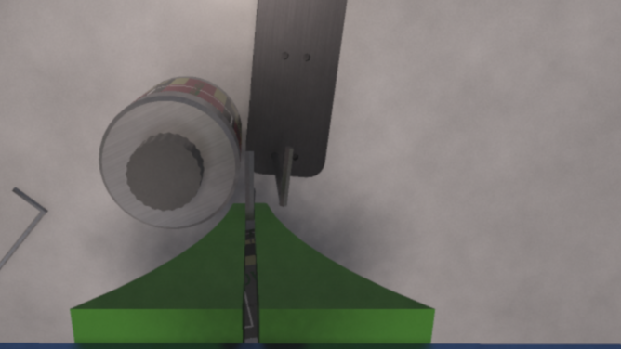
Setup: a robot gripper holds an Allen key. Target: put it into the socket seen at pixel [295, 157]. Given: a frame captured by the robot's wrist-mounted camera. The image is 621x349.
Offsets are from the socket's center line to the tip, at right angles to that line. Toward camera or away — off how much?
7.4 mm away from the camera.

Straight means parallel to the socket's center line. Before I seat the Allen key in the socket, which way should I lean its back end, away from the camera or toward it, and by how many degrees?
Away from the camera, by 15 degrees.

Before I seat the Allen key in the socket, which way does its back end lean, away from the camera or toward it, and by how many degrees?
Toward the camera, by 15 degrees.

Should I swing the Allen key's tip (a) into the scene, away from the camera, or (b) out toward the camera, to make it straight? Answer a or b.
b

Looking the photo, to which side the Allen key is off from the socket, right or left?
Left

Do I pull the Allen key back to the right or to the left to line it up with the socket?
right

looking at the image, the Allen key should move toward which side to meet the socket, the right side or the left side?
the right side
